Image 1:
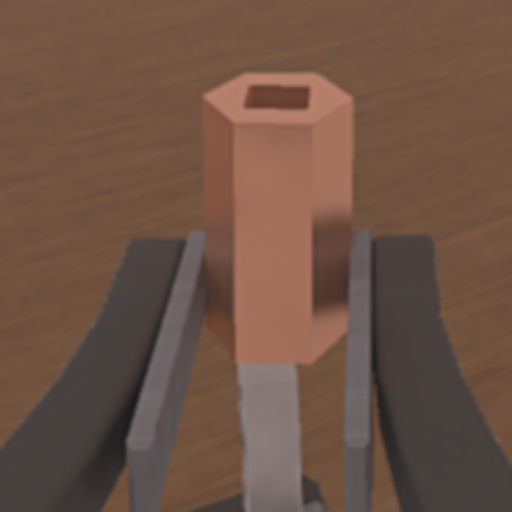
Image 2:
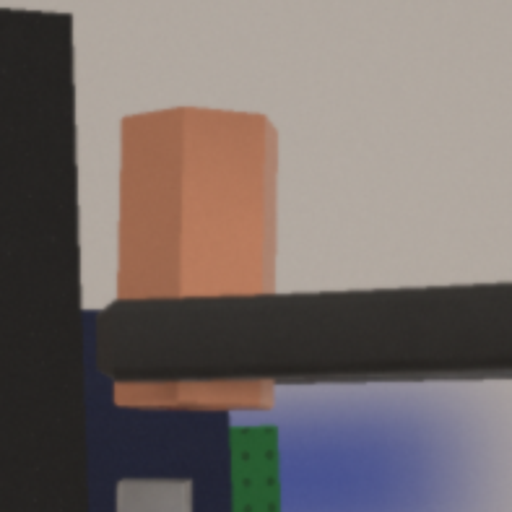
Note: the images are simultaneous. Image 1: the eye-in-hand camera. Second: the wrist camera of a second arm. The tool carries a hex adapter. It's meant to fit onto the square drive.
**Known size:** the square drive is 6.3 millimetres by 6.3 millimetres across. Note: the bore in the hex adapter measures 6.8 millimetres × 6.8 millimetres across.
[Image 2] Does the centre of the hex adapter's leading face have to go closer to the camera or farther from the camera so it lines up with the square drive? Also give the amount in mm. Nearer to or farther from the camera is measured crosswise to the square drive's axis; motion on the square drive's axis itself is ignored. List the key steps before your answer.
Image 2: leading end at [195, 408], square drive at [154, 481]
Image 1: leading end at [278, 329], square drive at [266, 367]
Let g be the gap along the axis, d the offset away from image 2's camera, and s the offset to the right in image 2
s ≈ 3.8 mm
In image 2 it looks 6.8 mm out along the axis: 1.0 g + 0.05 d = 6.8
In image 1 it looks 1.4 mm across the axis (right is positive): 0.99 d + 0.12 s = 1.4
Solving: g = 6.8 mm, d = 1.0 mm
Final answer: Closer, 1.0 mm
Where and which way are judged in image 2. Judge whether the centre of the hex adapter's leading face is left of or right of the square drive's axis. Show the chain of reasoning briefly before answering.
Leading end at [195, 408], square drive at [154, 481]
Gap along the axis ≈ 6.8 mm
Pushed straight on, it lands at [195, 480]
Its miss has a component of 40.4 px right
Scale that way ≈ 10.77 px/mm
Offset = 40.4 / 10.77 = 3.8 mm
Final answer: Right
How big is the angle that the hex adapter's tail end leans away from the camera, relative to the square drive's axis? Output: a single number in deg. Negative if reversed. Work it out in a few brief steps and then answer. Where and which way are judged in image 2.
If it were straight, the hex adapter would be seen about 90° from end-on
It's seen about 92° from end-on
Its tail end leans 92 - 90 = 2° farther from the camera, so its leading end points closer to the camera
Final answer: 2
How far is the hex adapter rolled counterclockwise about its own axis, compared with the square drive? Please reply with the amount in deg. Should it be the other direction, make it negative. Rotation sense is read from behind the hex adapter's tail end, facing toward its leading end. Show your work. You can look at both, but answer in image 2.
Across its leading end, its midline runs from [124, 407] to [267, 408]
Matched to the square drive, that would run from [122, 406] to [268, 409]
So it's rolled about 9° clockwise
Final answer: -9
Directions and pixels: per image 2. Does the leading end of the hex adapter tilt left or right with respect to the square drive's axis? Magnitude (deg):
Left, 1°
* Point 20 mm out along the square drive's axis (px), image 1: [260, 203]
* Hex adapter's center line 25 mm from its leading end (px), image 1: [277, 115]
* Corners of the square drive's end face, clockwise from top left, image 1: [237, 354], [292, 349], [297, 380], [240, 386]
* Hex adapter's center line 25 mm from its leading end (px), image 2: [200, 145]
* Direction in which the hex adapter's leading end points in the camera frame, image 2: [-0.02, 1.00, -0.10]
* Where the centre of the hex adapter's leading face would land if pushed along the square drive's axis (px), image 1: [280, 385]
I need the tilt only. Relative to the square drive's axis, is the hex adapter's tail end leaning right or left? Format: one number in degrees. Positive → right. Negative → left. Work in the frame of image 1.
2
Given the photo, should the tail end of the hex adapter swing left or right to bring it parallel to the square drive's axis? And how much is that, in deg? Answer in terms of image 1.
Left, 2°
